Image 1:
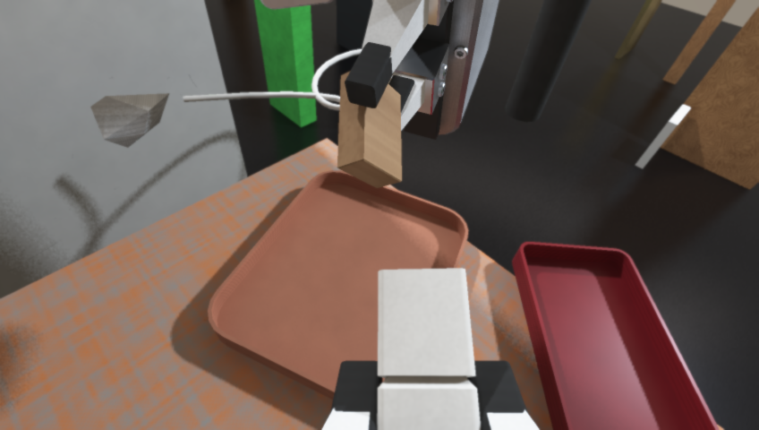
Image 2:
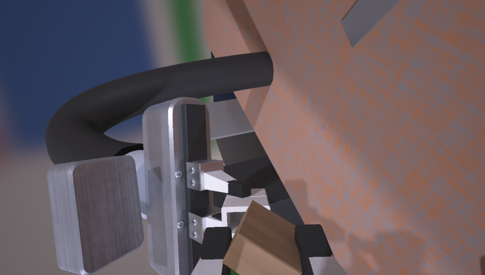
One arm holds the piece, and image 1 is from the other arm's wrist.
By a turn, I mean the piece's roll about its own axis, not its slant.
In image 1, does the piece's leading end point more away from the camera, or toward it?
toward
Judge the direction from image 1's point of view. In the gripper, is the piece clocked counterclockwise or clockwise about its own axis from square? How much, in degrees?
counterclockwise, 31°
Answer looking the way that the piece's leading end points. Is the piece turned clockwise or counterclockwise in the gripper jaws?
clockwise
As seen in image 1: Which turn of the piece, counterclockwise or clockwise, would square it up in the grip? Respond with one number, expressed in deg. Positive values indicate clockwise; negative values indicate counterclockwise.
31
